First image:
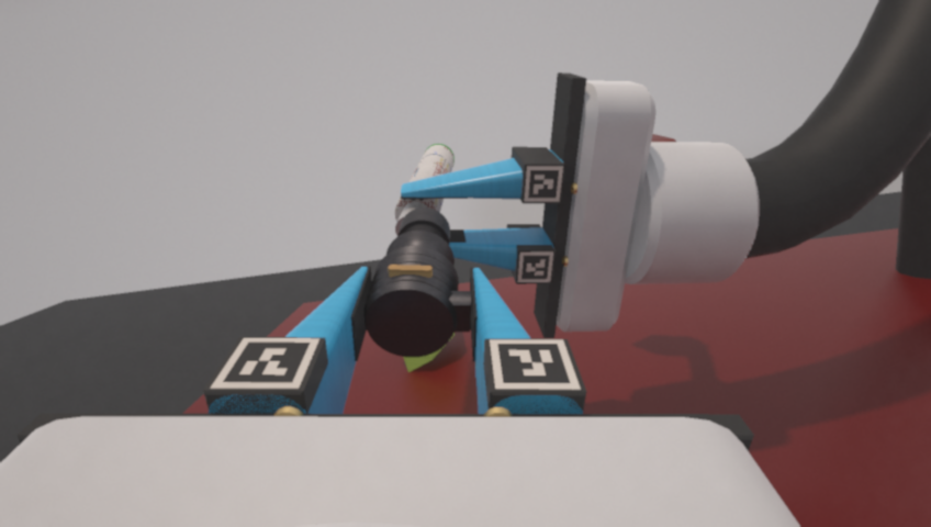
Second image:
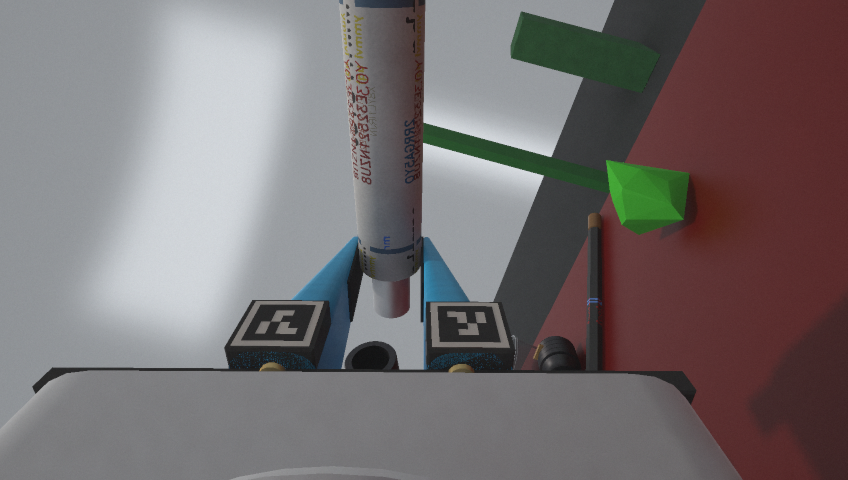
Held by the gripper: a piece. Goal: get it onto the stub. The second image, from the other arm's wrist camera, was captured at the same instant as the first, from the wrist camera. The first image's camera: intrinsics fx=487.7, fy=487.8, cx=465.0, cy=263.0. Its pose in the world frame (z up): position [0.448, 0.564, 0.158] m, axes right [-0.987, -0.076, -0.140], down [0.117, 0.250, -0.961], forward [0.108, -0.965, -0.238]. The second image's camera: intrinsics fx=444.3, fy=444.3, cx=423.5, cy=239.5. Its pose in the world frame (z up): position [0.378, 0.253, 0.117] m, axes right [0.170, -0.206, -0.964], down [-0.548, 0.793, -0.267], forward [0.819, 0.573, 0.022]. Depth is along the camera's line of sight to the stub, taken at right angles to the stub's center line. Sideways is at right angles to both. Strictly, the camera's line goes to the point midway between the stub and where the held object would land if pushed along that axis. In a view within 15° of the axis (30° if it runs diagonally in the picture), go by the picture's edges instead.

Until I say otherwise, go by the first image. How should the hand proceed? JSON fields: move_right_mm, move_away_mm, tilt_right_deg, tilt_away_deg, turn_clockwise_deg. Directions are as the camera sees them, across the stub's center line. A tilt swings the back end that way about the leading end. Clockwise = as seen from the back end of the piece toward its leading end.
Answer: {"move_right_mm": -5.5, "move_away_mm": 10.2, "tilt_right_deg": -4, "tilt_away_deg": -6, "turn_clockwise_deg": 0}
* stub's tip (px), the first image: (410, 230)
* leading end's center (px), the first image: (425, 230)
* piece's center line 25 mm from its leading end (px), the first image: (419, 265)
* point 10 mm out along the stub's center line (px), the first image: (406, 239)
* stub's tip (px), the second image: (392, 305)
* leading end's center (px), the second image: (370, 359)
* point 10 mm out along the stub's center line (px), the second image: (392, 325)
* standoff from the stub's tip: 1.83 cm
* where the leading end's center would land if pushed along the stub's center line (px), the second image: (367, 322)
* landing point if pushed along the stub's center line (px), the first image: (430, 213)
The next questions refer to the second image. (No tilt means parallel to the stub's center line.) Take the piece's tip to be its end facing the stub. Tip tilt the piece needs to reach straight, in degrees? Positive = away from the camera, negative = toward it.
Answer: -3°
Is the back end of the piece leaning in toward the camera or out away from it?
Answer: toward
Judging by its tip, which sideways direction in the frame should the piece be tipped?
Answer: Right
